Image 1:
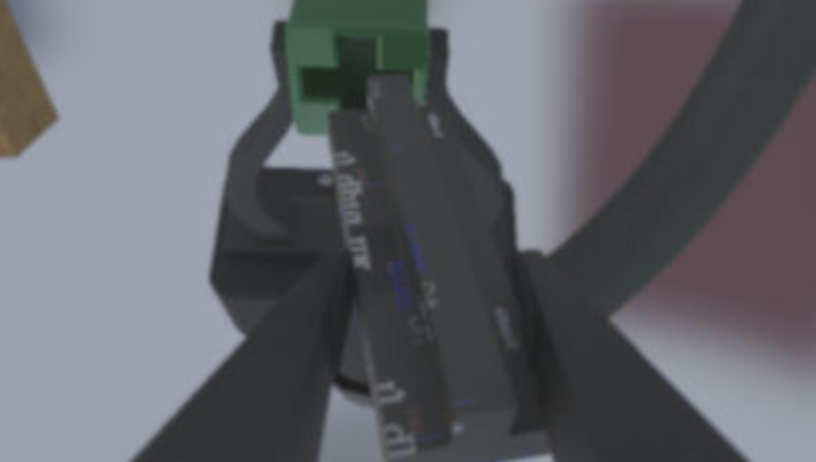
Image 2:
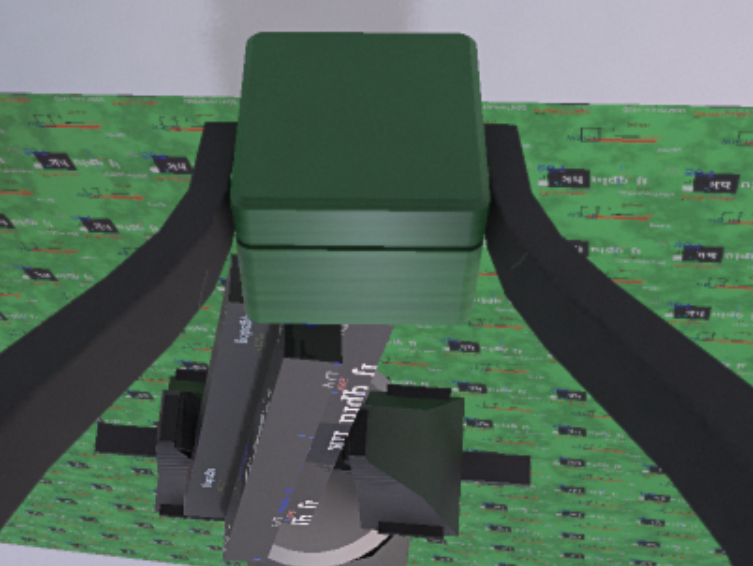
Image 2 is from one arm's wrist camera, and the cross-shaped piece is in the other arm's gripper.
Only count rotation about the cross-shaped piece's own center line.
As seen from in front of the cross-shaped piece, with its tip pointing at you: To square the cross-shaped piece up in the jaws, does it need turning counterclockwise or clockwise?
Clockwise
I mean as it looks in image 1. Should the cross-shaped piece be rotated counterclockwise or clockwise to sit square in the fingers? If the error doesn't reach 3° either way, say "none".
Counterclockwise
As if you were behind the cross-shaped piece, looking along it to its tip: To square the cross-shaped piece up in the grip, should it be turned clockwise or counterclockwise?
Counterclockwise
